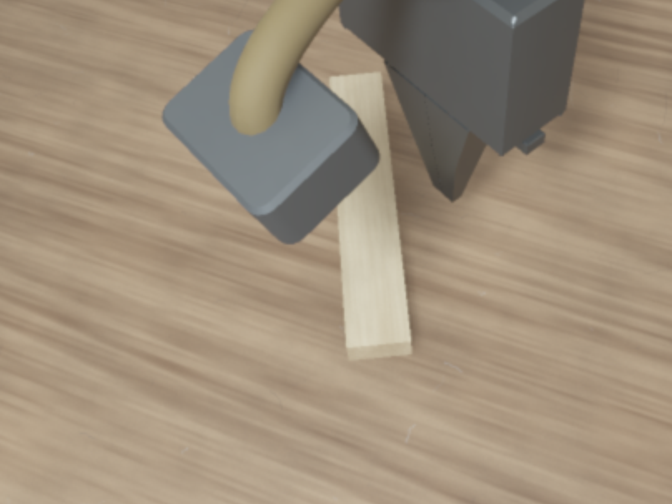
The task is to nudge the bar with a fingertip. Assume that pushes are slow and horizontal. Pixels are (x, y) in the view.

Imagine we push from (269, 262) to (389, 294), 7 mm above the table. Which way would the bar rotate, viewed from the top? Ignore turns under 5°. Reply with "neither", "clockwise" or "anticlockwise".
anticlockwise
